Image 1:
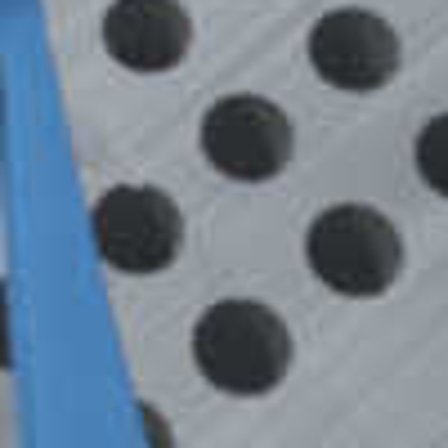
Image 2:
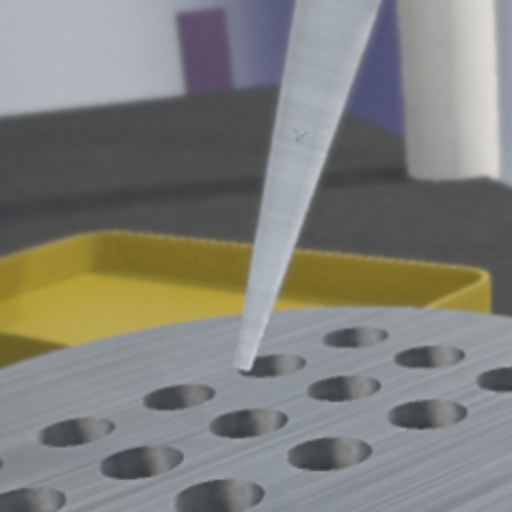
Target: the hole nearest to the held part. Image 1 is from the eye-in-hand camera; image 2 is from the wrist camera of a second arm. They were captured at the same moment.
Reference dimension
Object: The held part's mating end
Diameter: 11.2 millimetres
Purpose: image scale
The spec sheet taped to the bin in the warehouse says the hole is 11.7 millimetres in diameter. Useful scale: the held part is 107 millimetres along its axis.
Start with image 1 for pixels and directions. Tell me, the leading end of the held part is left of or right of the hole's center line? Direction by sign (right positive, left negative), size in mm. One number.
-1.5

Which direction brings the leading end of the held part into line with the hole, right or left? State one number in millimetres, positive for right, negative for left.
1.5

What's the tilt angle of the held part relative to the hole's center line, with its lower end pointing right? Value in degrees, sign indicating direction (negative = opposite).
17

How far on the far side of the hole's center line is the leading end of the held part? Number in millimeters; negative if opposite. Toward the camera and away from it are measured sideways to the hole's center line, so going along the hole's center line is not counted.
3.1

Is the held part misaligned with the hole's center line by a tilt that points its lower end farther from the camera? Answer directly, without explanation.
yes

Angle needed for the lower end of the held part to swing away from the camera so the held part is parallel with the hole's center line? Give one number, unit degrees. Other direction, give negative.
-13
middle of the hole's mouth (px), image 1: [136, 228]
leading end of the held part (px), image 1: [137, 177]
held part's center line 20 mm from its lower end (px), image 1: [86, 144]
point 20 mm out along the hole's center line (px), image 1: [150, 179]
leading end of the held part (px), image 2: [242, 367]
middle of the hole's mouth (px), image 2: [248, 423]
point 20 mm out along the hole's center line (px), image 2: [231, 287]
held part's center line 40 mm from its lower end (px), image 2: [318, 73]
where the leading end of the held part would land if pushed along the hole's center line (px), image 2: [249, 431]
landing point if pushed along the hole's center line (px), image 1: [131, 200]
